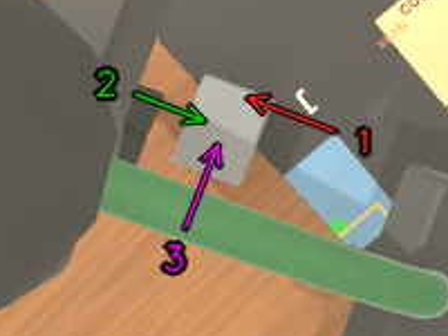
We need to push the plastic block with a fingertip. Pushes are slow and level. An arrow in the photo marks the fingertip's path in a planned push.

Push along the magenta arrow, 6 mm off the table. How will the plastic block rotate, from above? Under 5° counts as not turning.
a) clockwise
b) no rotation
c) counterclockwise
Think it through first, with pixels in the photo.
The push goes from (185, 228) to (217, 146).
In the photo, it goes mostly up.
The center of mass is at (223, 129).
The push's line passes through the center of mass.
Pushing up, through the center of mass, slides it with almost no turn.
Answer: b
